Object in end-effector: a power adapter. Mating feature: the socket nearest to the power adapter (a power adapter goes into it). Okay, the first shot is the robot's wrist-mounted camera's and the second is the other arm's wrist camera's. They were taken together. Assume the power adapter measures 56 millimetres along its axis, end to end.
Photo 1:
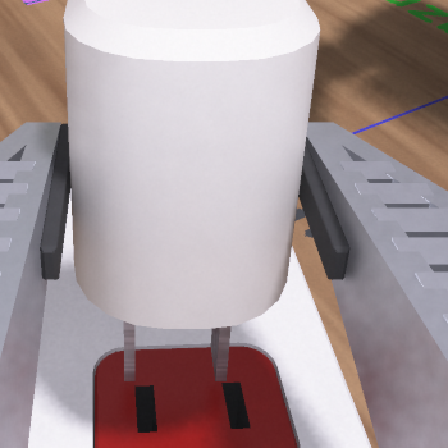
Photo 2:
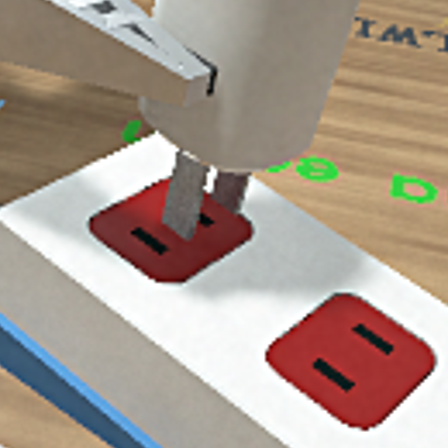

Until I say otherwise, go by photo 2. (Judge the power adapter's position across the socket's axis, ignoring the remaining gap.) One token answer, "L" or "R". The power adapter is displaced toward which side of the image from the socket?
R

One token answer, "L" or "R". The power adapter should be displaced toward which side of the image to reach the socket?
L

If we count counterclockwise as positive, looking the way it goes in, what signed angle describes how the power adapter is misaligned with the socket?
-2.7°

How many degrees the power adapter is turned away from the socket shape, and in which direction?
2.7° clockwise

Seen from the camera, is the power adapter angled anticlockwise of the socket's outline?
No
